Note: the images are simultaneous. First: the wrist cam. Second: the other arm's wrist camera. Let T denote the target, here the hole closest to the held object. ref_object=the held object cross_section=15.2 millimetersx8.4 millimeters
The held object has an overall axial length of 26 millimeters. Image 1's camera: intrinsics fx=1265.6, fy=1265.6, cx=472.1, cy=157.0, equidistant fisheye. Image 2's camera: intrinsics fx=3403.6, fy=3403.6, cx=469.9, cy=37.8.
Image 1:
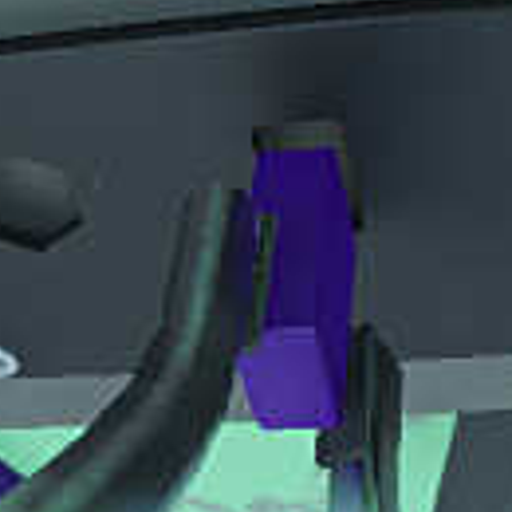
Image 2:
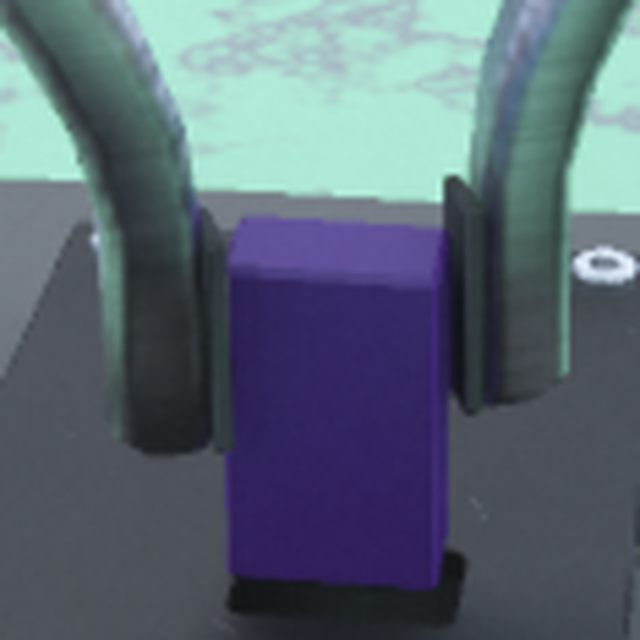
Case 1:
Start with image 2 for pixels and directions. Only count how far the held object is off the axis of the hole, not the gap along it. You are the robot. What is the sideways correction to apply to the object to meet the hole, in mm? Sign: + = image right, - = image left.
+0.6 mm
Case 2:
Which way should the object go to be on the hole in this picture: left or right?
right
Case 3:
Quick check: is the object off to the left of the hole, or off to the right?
It's off to the left.
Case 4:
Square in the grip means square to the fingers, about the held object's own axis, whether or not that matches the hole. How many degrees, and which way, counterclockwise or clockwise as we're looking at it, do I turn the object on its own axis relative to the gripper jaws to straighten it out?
23 degrees counterclockwise
